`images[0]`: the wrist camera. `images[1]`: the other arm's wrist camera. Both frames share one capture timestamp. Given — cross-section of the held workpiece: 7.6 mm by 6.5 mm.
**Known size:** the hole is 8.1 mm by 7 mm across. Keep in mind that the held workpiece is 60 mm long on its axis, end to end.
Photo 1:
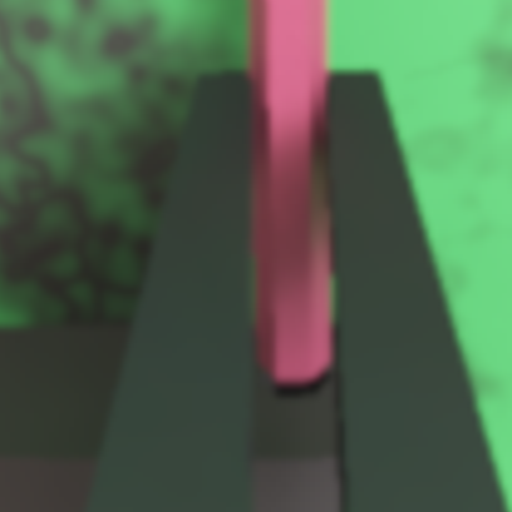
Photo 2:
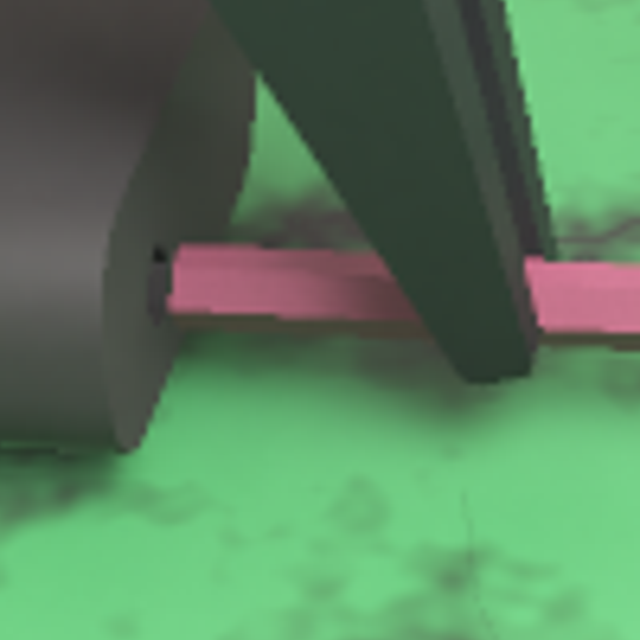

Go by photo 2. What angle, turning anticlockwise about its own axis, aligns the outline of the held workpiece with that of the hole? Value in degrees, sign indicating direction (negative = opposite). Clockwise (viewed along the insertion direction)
0
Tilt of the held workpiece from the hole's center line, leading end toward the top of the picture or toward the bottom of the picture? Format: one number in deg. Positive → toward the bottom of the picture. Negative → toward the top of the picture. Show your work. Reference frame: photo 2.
Leading end at (180, 286)
30 mm back along its center line: (512, 302)
If it were straight, that would be at (512, 302)
The difference has a component of 0.0 px toward the top of the picture
At about 11.39 px/mm, that's 0.0 / 11.39 = 0.0 mm
Its rear end leans asin(0.0 / 30) = 0° that way
=> 0
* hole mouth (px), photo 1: (294, 377)
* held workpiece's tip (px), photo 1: (294, 361)
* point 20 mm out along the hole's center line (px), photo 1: (291, 212)
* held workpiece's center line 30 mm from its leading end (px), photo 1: (289, 103)
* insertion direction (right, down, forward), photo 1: [0.01, 0.96, 0.29]
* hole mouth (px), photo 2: (158, 285)
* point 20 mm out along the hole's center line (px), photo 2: (377, 295)
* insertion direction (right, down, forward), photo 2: [-0.98, -0.06, 0.18]
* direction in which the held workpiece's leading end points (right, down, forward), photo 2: [-0.98, -0.06, 0.18]
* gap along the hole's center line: 2.0 mm
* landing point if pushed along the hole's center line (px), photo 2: (158, 285)
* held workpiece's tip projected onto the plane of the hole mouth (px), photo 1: (294, 377)
